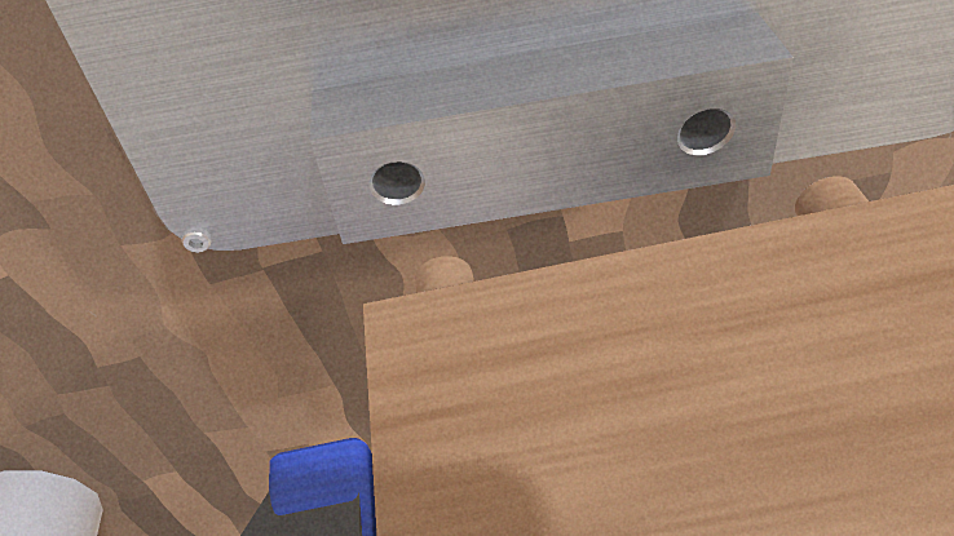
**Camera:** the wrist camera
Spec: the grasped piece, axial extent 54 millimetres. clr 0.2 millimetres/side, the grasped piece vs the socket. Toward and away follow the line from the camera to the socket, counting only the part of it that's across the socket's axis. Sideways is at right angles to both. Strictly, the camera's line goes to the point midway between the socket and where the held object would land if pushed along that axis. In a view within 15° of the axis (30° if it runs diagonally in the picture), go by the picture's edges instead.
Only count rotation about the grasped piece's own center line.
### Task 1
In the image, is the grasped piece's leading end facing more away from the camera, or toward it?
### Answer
away
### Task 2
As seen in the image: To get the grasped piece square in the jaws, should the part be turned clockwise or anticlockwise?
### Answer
anticlockwise
